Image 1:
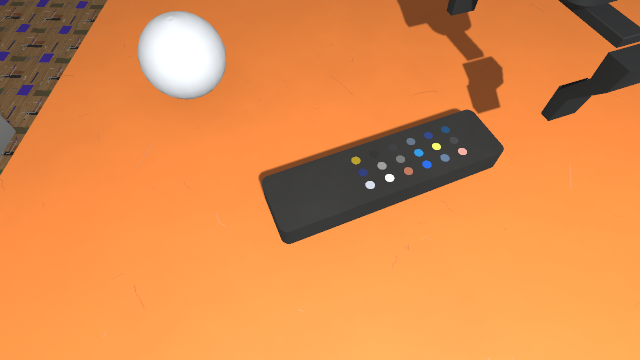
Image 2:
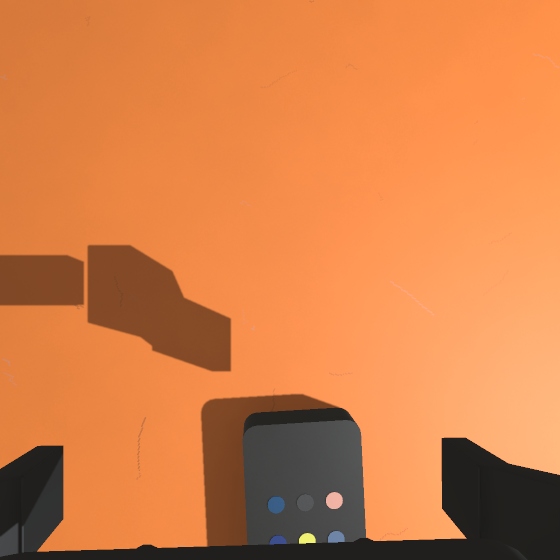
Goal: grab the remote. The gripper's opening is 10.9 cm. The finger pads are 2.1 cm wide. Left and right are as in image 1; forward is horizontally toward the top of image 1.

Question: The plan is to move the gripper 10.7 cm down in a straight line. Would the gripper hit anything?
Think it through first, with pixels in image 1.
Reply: Path of the gripper's tip: (503, 56) to (458, 149)
Height above the table: 7.7 cm to -3.1 cm
After 7.7 cm, a finger hits the table at (446, 84).
Answer: Yes
